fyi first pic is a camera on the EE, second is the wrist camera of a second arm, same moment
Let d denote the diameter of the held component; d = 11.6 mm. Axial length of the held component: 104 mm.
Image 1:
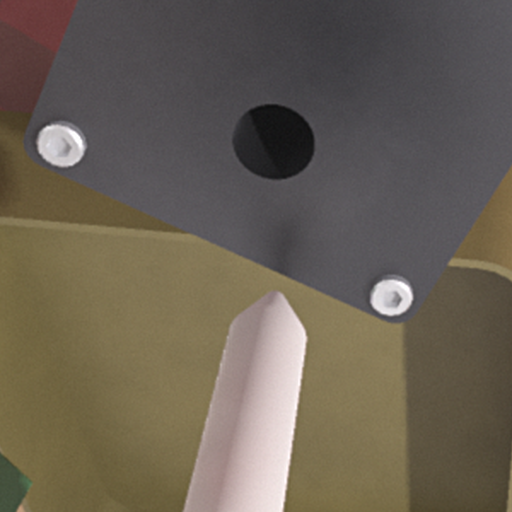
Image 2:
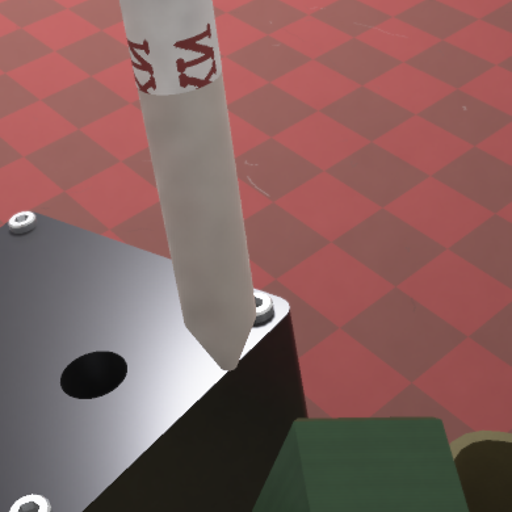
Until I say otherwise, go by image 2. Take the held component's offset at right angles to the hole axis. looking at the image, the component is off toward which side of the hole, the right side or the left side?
the right side

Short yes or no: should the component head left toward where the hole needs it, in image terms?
Yes

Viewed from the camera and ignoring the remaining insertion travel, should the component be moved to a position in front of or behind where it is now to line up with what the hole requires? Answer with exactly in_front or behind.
behind

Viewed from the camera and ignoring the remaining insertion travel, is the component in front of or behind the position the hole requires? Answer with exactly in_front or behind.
in_front

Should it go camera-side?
No.

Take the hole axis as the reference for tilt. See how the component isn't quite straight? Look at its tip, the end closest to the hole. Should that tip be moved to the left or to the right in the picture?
Right
